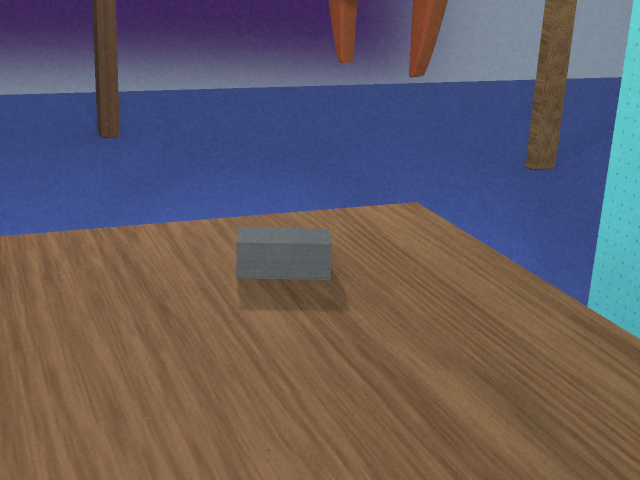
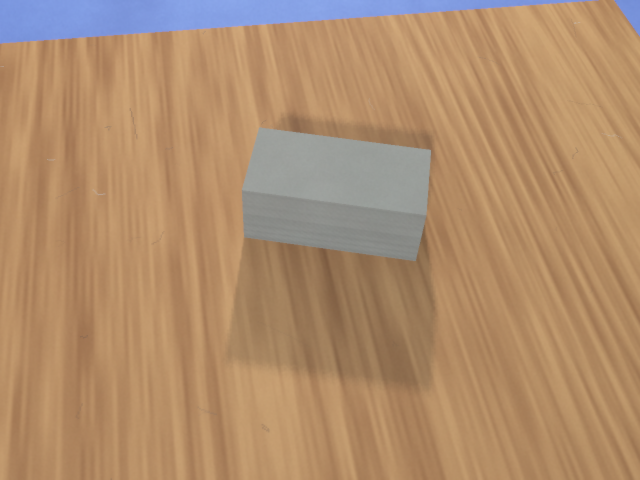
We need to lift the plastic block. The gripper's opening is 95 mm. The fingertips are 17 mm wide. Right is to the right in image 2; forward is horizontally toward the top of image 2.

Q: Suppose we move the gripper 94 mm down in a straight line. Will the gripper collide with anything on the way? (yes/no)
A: no
